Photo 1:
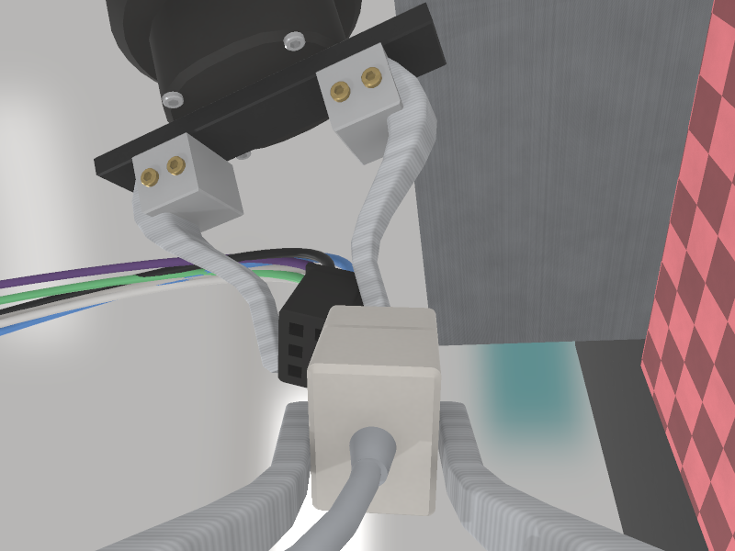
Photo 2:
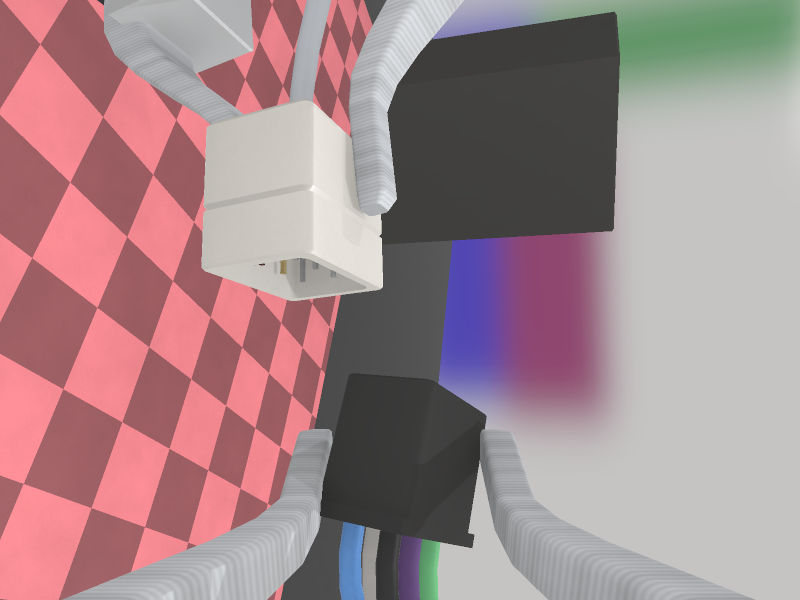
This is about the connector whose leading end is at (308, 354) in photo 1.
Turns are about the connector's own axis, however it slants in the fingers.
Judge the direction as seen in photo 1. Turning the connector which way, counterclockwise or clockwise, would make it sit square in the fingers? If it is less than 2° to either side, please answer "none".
Counterclockwise
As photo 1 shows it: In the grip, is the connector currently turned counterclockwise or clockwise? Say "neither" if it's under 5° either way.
Clockwise
